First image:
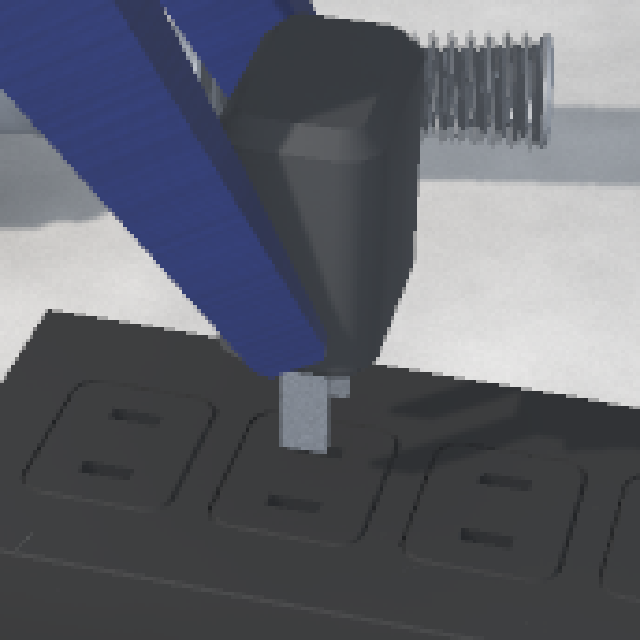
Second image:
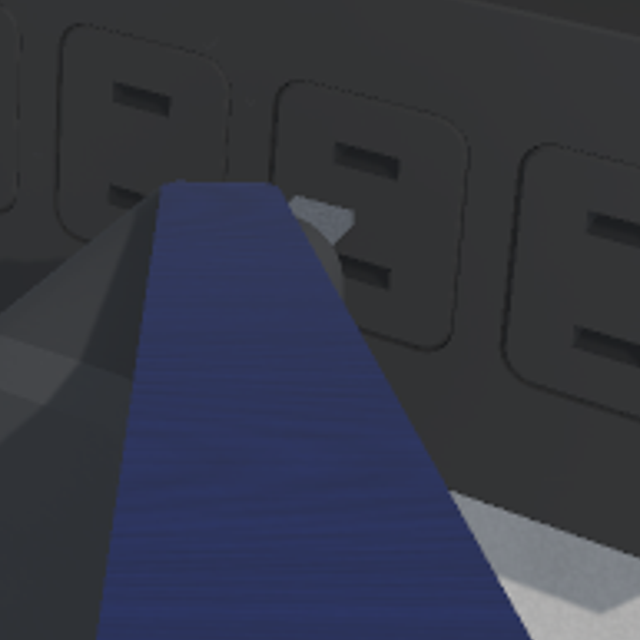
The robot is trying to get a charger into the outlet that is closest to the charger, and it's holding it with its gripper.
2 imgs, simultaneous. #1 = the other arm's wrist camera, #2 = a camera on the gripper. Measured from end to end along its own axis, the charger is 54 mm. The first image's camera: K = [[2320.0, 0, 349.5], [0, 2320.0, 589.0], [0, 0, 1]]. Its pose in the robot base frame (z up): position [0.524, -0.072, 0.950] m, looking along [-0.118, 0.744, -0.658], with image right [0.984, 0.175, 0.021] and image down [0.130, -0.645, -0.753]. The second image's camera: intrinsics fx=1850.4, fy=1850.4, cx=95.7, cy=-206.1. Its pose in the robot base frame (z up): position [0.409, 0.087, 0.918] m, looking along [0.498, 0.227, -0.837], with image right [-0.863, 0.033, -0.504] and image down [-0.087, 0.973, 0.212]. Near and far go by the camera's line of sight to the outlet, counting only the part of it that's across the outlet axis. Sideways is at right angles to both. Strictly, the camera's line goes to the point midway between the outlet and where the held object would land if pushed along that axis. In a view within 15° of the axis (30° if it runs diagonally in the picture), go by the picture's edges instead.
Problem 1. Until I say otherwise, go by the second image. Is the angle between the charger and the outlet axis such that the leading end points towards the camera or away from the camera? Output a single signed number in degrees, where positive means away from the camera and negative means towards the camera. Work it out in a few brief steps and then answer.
If it were straight, the charger would be seen about 36° from end-on
It's seen about 36° from end-on
Its rear end leans 36 - 36 = 0°
So: 0
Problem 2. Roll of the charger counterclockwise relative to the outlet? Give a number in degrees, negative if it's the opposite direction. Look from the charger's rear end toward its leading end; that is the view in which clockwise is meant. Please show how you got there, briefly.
Across its leading end, its midline runs from [294, 257] to [351, 273]
Matched to the outlet, that would run from [294, 256] to [351, 274]
So it's rolled about 1° counterclockwise
So: 1
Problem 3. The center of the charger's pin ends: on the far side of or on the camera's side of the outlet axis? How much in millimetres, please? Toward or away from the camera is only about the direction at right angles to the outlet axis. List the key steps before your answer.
The second image: leading end at [323, 265], outlet at [361, 216]
The first image: leading end at [315, 420], outlet at [305, 476]
Let g be the gap along the axis, d the offset away from the second image's camera, and s the offset to the right in the second image
s ≈ 0.6 mm
In the second image it looks 6.4 mm out along the axis: 0.56 g + 0.83 d = 6.4
In the first image it looks 7.6 mm out along the axis: 0.78 g + 0.41 d + 0.46 s = 7.6
Solving: g = 8.3 mm, d = 2.1 mm
So: Far side, 2.1 mm
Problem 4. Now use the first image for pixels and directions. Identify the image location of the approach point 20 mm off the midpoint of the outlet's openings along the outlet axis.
[306, 357]
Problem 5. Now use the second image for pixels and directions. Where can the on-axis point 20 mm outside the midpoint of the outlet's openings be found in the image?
[281, 299]
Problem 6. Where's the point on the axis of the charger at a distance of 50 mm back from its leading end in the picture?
[66, 531]
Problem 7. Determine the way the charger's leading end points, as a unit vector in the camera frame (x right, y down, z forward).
[0.51, -0.21, 0.83]
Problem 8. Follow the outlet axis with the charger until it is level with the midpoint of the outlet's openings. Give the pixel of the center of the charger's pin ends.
[353, 232]
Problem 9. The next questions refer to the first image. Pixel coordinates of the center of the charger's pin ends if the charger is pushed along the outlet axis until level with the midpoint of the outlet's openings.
[314, 467]
